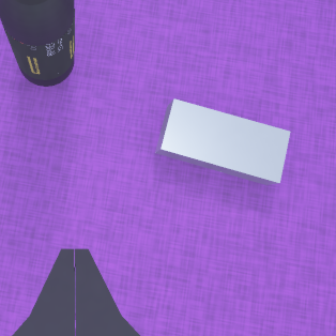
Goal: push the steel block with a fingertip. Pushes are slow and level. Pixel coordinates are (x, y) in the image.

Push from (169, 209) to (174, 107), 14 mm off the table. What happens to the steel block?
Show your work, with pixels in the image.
In the image, it goes mostly up.
The center of mass is at (220, 142).
The push's line passes left of the center of mass.
Pushing up, left of the center of mass, turns it clockwise.
Answer: It slides, and turns clockwise by about 35° (seen from above).
